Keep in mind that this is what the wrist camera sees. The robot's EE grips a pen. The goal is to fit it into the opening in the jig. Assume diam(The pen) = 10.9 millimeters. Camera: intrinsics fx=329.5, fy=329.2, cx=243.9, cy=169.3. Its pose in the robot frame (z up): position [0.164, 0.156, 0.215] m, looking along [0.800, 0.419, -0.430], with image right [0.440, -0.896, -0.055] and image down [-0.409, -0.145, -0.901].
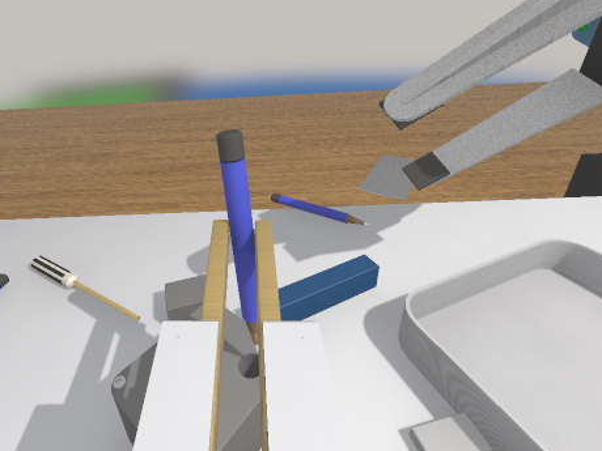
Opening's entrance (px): x=251, y=365
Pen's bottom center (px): x=257, y=351
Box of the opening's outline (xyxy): [238, 353, 264, 378]
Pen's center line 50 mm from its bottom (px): x=247, y=271
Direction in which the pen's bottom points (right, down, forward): [0.11, 0.94, 0.32]
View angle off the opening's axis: 34°
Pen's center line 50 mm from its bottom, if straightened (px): x=253, y=279
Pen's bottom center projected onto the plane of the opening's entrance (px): x=258, y=363
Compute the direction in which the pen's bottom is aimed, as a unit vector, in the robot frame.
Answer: [-0.08, -0.10, -0.99]
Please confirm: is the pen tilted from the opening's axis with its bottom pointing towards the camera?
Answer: Yes
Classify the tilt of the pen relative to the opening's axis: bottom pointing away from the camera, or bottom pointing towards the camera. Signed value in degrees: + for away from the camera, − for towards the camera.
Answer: -7
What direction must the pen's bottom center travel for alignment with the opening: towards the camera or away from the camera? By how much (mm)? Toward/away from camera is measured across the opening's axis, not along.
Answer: Towards, 1 mm
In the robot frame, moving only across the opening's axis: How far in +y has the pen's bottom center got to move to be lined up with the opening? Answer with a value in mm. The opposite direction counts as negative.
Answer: +3
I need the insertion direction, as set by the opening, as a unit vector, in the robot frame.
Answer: [0.00, 0.00, -1.00]
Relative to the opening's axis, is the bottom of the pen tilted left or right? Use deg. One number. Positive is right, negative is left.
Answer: +3
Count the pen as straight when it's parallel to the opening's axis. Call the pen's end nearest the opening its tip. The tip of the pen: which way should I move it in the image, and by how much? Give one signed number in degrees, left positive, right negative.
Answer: 3°
